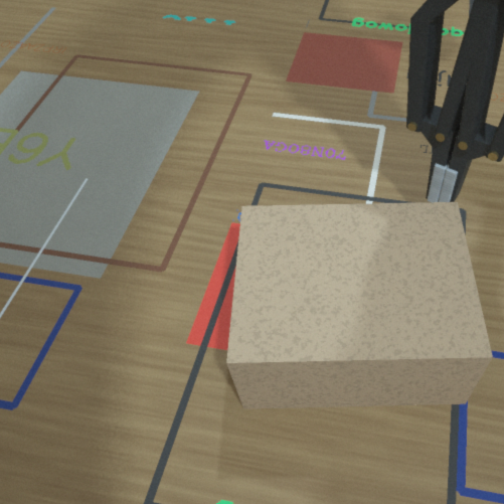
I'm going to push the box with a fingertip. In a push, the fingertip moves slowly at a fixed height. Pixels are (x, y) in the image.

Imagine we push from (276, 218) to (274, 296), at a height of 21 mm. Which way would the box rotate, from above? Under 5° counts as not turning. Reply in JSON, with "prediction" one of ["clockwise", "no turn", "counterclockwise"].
{"prediction": "counterclockwise"}
